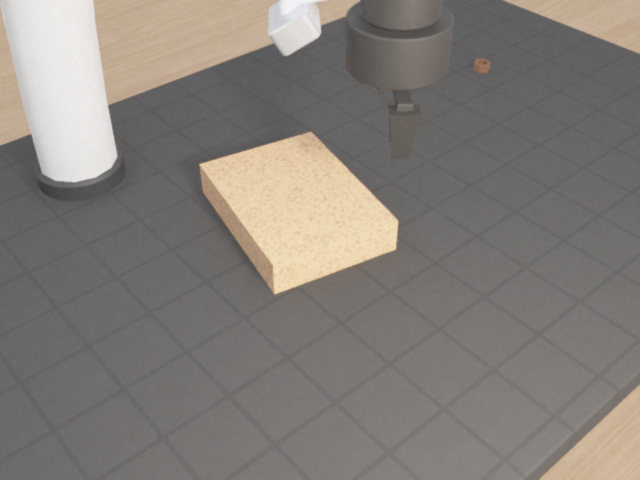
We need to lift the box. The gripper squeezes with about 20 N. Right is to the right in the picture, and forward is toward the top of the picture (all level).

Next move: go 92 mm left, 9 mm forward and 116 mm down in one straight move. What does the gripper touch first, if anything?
The box
